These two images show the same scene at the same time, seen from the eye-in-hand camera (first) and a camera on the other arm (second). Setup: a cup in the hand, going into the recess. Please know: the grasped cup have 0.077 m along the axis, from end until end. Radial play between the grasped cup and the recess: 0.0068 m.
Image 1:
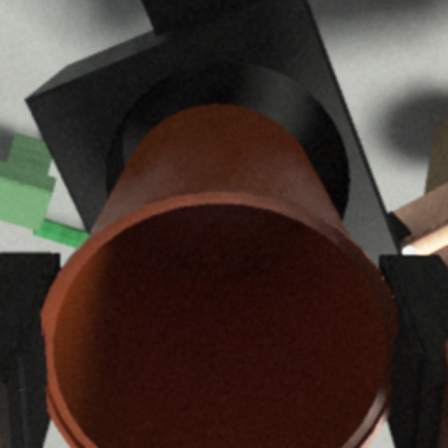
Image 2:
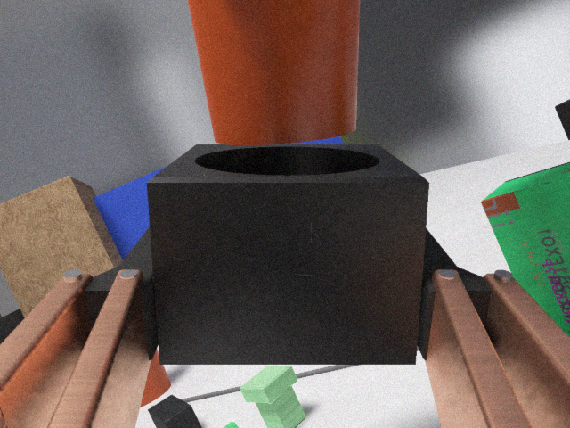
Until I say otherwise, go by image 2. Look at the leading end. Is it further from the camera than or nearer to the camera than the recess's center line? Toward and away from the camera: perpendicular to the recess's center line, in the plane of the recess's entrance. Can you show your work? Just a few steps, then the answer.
Image 2: leading end at [285, 133], recess at [287, 158]
Image 1: leading end at [219, 198], recess at [227, 184]
Let g be the gap along the axis, d the offset away from image 2's camera, and s the offset to the right in image 2
s ≈ -0.6 mm
In image 2 it looks 7.9 mm out along the axis: 0.99 g + 0.15 d = 7.9
In image 1 it looks -1.4 mm across the axis (right is positive): -0.87 d - 0.5 s = -1.4
Solving: g = 7.7 mm, d = 2.0 mm
Answer: further
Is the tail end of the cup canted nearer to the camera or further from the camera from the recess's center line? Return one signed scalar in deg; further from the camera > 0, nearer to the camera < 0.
-1
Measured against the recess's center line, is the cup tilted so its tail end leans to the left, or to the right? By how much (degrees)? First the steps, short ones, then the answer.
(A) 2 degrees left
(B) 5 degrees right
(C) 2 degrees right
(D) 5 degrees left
Leading end at [285, 133]
30 mm back along its center line: [277, 35]
If it were straight, that would be at [285, 34]
The difference has a component of 8.0 px to the left
At about 3.28 px/mm, that's 8.0 / 3.28 = 2.4 mm
Its tail end leans asin(2.4 / 30) = 5° that way, so its leading end points to the right
Answer: D
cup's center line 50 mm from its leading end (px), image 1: [219, 291]
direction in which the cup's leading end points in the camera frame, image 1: [0.00, -0.38, 0.92]
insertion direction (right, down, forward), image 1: [0.04, -0.32, 0.95]
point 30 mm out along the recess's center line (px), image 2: [287, 60]
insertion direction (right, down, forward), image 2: [0.00, 0.97, 0.26]
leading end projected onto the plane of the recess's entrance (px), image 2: [285, 157]
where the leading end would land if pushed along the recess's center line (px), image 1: [220, 189]
